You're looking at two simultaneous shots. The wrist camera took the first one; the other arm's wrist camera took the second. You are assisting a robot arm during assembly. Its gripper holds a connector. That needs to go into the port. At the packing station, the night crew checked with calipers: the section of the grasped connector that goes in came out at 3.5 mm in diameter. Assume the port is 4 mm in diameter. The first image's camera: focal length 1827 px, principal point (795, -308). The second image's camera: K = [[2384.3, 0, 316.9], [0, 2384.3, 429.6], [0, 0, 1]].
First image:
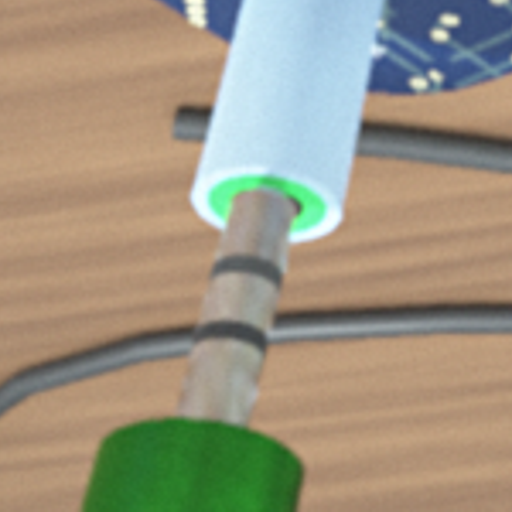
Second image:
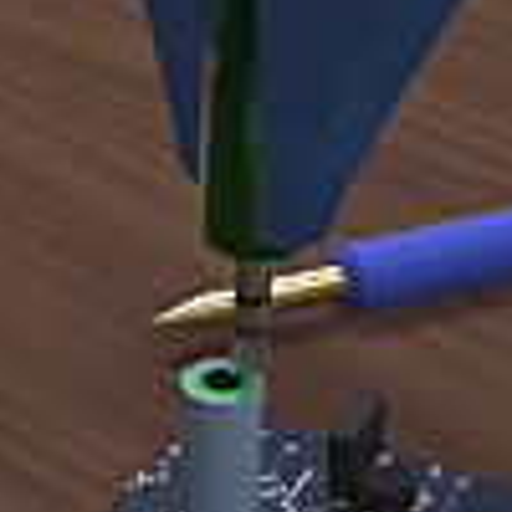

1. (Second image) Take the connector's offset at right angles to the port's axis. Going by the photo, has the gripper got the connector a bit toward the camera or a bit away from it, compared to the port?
A bit away from the camera, 0.7 mm.

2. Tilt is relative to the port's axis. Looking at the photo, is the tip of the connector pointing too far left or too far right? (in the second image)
It's pointing too far left.

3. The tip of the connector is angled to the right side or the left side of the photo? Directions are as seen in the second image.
It is angled to the left side.

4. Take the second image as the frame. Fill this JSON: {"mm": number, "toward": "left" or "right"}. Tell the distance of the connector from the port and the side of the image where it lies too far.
{"mm": 2.5, "toward": "right"}
